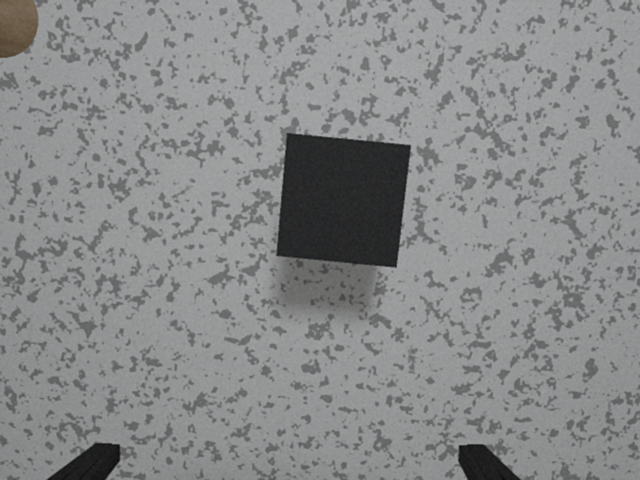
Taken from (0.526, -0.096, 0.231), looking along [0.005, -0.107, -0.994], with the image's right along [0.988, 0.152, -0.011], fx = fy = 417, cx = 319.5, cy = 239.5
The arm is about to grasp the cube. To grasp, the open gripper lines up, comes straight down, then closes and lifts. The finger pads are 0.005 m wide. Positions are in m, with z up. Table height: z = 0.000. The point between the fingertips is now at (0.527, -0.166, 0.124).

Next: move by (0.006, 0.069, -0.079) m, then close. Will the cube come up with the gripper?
Yes.

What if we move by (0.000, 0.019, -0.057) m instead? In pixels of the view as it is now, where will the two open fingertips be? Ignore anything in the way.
(193, 321) and (422, 321)

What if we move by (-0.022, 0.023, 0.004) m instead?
(40, 364) and (395, 365)
